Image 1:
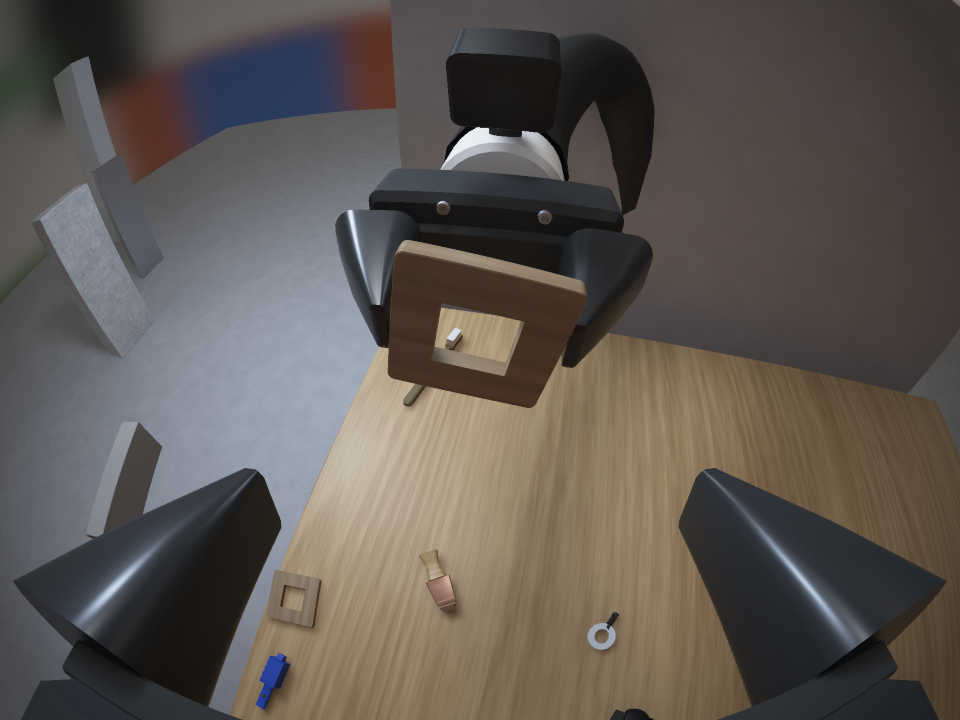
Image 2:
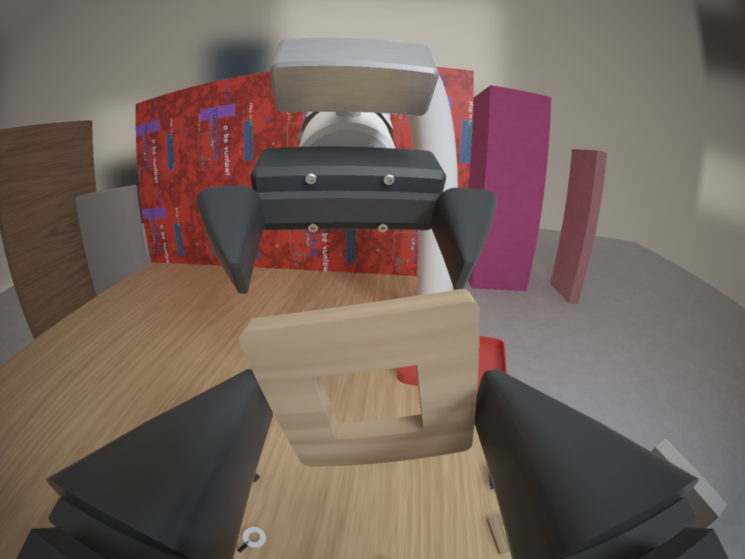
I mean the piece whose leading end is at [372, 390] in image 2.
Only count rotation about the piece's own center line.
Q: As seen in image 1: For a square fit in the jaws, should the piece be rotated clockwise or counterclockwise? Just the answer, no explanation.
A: Counterclockwise
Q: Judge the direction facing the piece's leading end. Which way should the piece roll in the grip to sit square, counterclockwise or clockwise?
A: Counterclockwise
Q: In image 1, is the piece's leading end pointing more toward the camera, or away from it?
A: Toward
